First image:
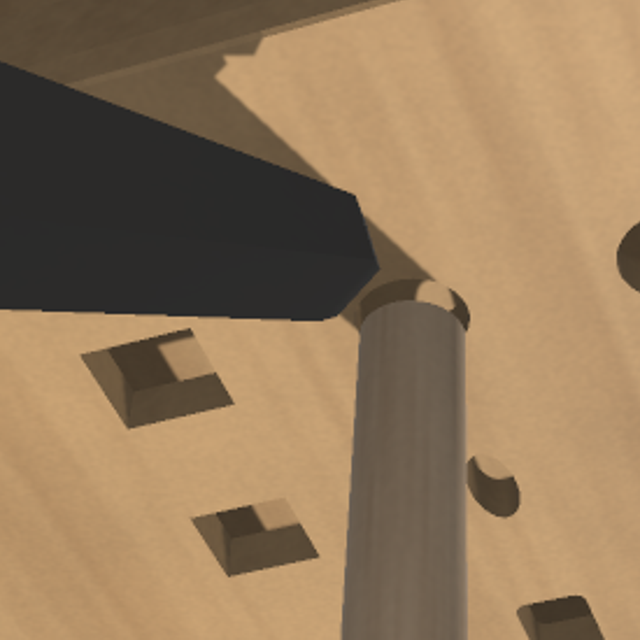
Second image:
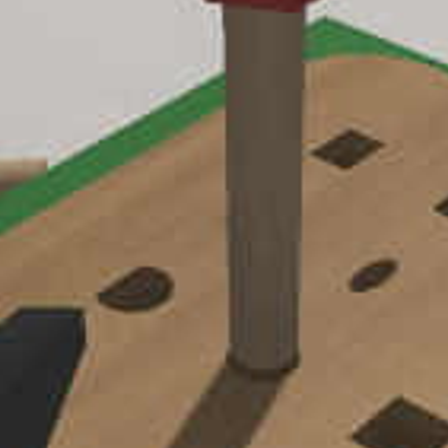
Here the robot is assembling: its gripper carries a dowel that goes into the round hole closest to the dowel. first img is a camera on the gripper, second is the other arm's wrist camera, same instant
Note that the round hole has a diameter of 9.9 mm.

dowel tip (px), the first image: (412,336)
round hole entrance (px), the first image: (412,319)
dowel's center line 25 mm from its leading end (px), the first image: (404,620)
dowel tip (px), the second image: (264,347)
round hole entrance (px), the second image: (263,357)
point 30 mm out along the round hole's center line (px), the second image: (254,160)
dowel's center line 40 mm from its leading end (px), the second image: (264,73)
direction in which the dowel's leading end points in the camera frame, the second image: [-0.07, 0.70, 0.71]
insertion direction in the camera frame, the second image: [-0.03, 0.72, 0.69]
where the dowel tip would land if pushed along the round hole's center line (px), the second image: (264,357)
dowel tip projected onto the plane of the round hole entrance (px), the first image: (412,320)

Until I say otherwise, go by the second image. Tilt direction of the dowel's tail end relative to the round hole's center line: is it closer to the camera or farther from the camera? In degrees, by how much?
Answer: closer, 1°

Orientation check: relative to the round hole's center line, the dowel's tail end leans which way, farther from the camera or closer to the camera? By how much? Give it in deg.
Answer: closer, 1°

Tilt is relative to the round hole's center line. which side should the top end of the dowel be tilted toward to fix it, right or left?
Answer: left

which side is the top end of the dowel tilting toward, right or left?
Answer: right

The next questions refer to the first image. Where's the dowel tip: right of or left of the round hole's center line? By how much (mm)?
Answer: 0 mm
